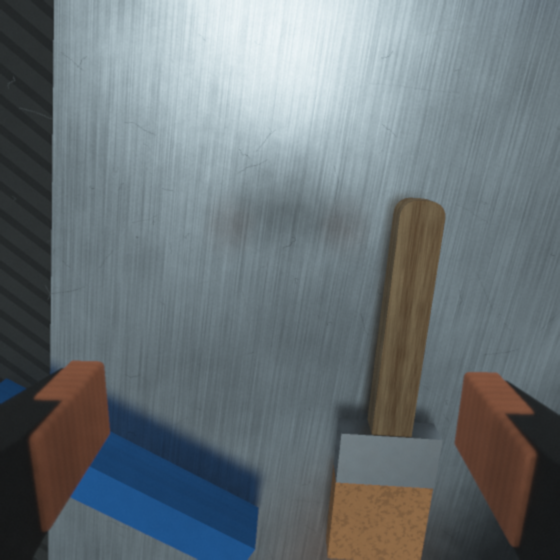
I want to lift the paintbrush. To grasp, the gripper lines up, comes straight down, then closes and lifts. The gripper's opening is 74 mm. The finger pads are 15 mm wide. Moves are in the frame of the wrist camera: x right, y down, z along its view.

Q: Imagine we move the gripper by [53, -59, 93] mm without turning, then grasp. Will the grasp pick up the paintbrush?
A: Yes.
